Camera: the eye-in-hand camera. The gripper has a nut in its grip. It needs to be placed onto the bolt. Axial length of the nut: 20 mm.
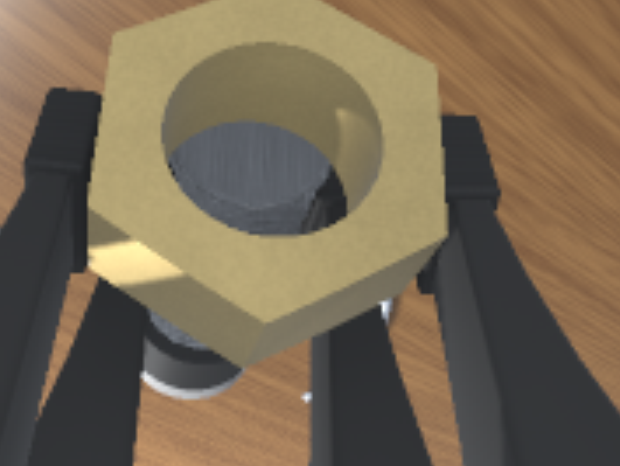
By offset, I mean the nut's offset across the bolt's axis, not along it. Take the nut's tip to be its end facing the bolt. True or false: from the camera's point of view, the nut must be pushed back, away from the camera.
True
